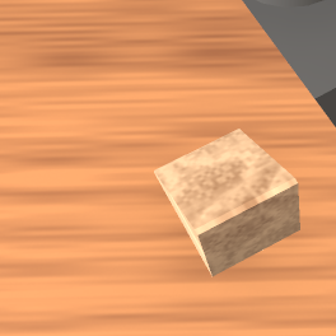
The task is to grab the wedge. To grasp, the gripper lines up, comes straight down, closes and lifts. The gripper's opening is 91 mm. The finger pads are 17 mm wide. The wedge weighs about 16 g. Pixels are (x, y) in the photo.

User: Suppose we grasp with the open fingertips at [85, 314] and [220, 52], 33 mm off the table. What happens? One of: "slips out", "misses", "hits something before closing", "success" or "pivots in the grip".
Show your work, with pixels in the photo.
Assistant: Way in: clear.
Between the pads: nothing. They close 8 mm to the side of it.
Answer: misses
